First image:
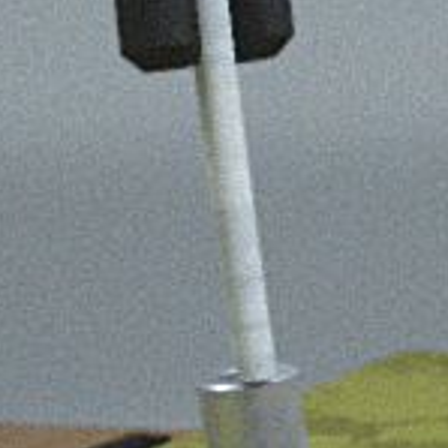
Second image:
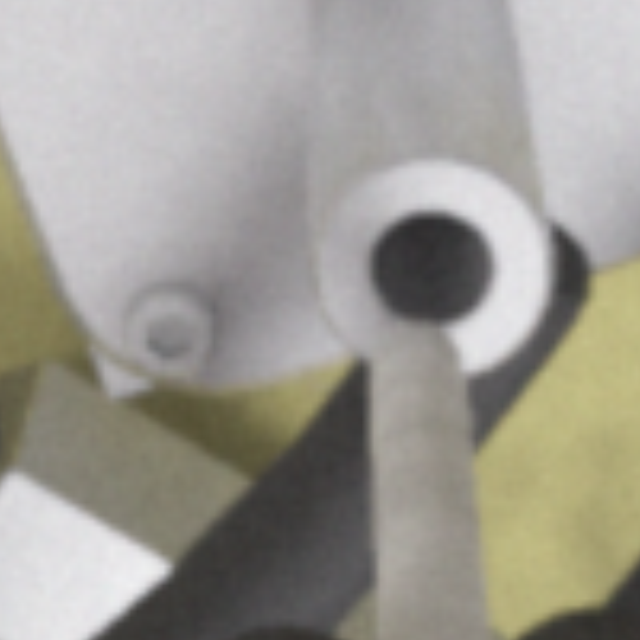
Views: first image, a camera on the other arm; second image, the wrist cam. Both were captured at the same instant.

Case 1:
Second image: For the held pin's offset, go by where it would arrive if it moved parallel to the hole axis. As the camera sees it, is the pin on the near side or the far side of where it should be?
the far side
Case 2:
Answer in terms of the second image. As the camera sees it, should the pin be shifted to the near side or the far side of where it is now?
the near side
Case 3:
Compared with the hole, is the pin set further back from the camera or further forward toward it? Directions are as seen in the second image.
Further back
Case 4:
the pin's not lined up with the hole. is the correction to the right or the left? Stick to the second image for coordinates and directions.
to the right
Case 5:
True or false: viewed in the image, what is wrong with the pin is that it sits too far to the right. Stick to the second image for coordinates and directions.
False
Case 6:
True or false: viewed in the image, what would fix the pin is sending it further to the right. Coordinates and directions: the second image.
True
